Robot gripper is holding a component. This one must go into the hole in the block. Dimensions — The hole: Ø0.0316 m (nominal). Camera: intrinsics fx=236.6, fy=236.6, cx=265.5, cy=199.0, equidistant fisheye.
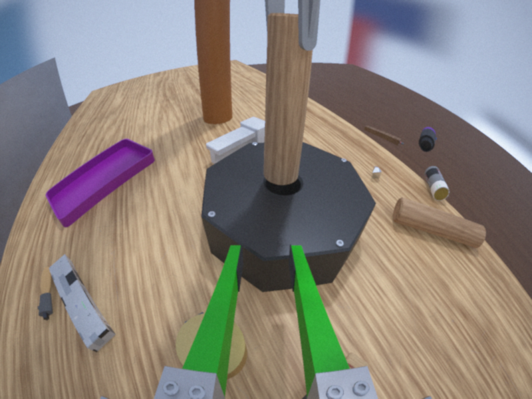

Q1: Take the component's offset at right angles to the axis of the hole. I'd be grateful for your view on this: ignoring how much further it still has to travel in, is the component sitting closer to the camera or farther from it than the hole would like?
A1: closer

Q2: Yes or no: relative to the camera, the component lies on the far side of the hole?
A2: No

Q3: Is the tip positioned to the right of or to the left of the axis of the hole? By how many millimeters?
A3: left, 2.8 mm

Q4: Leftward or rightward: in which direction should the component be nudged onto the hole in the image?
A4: Rightward
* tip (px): [280, 175]
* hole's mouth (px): [283, 181]
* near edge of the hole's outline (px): [282, 193]
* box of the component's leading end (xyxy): [265, 166, 295, 185]
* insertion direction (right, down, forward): [-0.02, 0.72, 0.69]
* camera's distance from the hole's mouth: 20.9 cm
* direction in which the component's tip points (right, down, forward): [-0.02, 0.72, 0.69]
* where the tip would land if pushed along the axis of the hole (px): [280, 183]
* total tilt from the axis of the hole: 0.0 degrees
